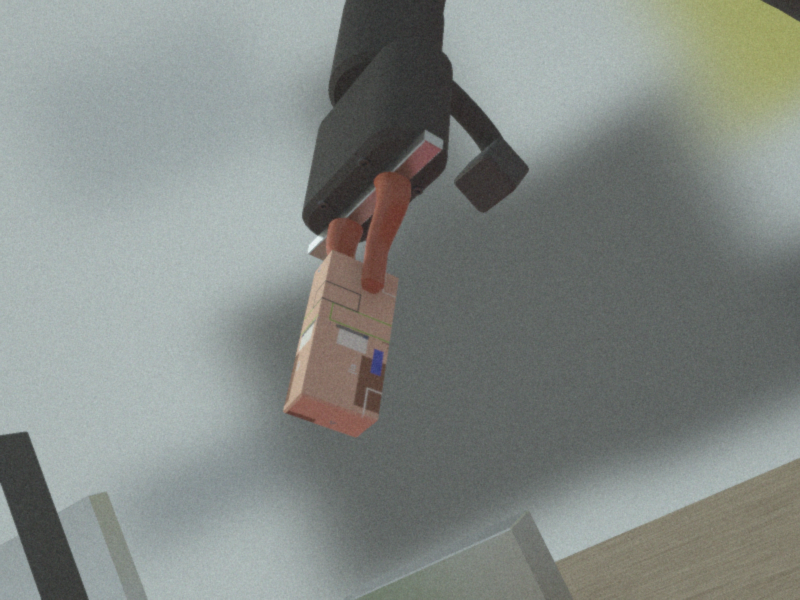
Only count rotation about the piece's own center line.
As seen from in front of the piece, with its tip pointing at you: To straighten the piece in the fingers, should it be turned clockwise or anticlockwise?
clockwise

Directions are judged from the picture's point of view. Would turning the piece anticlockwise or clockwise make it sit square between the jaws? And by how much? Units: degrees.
6° clockwise
